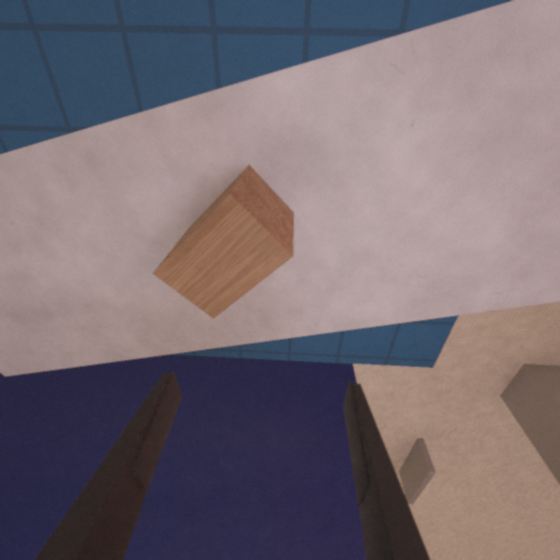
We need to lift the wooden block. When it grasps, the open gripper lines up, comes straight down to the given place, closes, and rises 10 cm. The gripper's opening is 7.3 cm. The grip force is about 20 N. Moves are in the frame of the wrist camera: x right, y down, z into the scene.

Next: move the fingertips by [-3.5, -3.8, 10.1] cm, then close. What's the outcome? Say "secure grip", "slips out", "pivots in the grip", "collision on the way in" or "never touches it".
slips out

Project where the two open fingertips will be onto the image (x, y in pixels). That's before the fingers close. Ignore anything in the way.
[180, 290] and [271, 294]

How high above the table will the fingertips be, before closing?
4.2 cm

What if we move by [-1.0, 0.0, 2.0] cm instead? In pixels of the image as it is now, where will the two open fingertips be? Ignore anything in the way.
[172, 371] and [315, 378]

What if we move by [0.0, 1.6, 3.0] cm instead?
[198, 393] and [332, 400]

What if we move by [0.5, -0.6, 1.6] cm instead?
[200, 361] and [348, 368]

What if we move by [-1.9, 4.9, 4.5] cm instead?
[174, 438] and [296, 445]

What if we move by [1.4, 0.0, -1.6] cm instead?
[200, 400] and [393, 410]

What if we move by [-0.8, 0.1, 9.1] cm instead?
[210, 341] and [306, 346]

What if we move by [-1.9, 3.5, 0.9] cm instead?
[144, 451] and [299, 460]

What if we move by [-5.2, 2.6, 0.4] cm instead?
[66, 439] and [225, 448]
